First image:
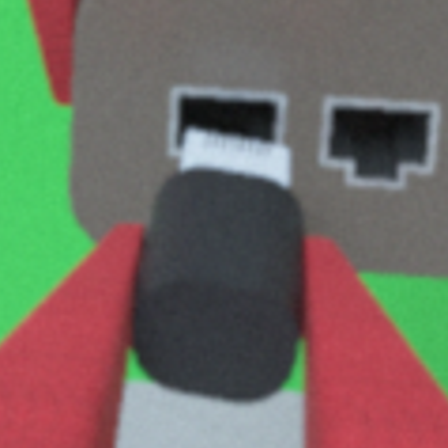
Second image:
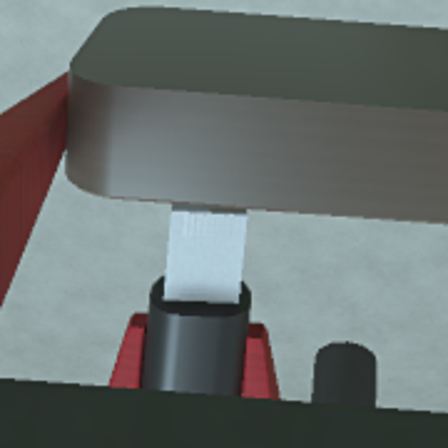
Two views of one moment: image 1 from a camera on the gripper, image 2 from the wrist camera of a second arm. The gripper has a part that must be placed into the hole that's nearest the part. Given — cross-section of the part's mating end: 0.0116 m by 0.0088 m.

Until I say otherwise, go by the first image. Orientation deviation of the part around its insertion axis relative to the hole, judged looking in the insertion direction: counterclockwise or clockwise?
clockwise
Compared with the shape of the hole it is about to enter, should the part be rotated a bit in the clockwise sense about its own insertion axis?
No
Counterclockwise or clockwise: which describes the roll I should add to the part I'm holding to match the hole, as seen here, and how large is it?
Counterclockwise, 6°.
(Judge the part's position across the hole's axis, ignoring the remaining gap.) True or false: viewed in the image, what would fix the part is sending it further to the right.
False
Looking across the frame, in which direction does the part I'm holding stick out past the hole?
To the right.
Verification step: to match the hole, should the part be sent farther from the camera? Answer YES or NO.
NO
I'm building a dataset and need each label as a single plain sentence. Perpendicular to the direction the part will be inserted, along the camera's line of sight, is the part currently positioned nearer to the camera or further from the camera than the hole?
It is positioned further from the camera.
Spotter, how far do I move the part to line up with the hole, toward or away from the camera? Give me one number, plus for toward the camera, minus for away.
+1.3 mm
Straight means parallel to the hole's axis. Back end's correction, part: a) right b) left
a
